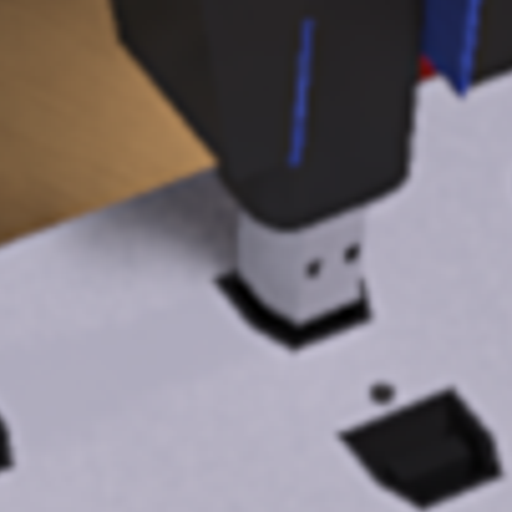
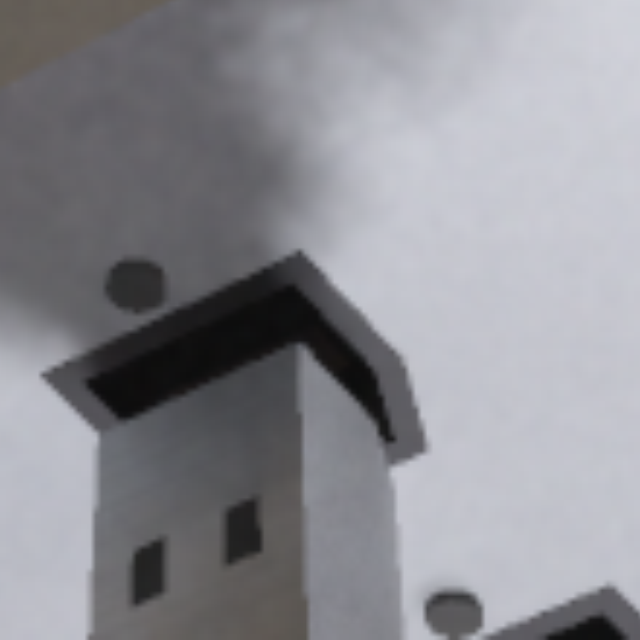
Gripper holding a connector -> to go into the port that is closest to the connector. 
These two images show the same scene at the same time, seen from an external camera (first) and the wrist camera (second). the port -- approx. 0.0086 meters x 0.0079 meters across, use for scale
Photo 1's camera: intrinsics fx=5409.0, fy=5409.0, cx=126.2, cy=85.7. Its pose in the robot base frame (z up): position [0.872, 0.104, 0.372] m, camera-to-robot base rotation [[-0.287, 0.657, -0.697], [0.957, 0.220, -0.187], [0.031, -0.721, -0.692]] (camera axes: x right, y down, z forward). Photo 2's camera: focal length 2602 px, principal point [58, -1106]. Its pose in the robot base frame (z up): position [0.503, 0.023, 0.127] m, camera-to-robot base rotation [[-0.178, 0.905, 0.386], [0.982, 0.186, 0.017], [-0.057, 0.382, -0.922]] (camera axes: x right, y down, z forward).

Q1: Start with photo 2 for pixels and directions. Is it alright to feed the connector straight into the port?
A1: Yes. It's lined up and straight, so slide it straight in.
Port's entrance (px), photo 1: [300, 296]
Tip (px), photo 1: [304, 282]
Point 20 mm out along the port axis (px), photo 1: [314, 114]
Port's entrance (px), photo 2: [254, 402]
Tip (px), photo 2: [261, 447]
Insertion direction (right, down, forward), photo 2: [0.06, -0.38, 0.92]
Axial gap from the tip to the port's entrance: 1.6 mm
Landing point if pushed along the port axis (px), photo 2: [260, 403]
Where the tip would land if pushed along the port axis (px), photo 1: [303, 297]
